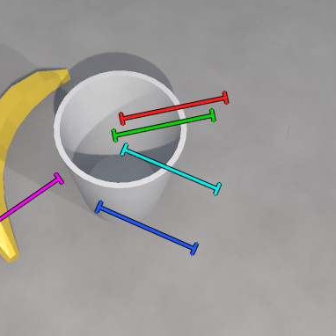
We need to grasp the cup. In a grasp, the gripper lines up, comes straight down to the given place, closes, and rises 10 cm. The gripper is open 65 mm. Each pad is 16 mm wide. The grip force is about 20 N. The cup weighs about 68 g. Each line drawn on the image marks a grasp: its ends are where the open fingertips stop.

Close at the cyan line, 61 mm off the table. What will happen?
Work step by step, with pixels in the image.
Open fingertips: [124, 149] and [217, 188]
Way in: clear.
The fingers overlap it by 30 mm from their tips.
Width at the pads: 8 mm
Once gripped, the pads press on it about 5° from head-on.
Weight: about 68 g
Center of mass: [121, 161], 36 mm horizontally from the middle of where it's gripped
The pads can hold that.
Answer: It's held firmly, and lifts cleanly.
